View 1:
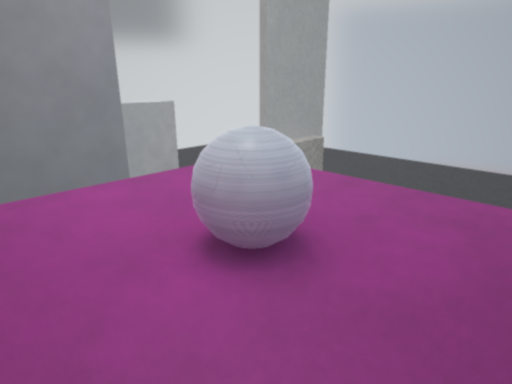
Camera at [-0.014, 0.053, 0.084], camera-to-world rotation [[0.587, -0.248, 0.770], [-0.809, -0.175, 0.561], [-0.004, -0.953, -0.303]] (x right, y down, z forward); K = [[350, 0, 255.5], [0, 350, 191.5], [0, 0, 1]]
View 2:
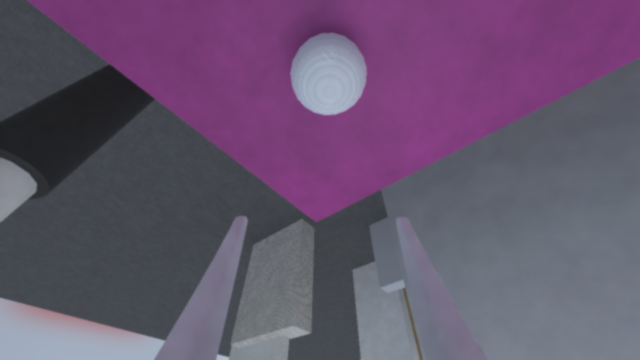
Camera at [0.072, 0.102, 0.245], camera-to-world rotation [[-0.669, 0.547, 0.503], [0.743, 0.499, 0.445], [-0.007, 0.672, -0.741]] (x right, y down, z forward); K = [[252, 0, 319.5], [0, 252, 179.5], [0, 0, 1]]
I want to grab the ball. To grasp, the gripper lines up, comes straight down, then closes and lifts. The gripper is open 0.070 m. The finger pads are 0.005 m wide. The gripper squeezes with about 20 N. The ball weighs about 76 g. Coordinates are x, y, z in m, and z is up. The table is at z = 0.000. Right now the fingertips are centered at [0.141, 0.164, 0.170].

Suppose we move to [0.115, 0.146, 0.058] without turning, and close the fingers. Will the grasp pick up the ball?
No.
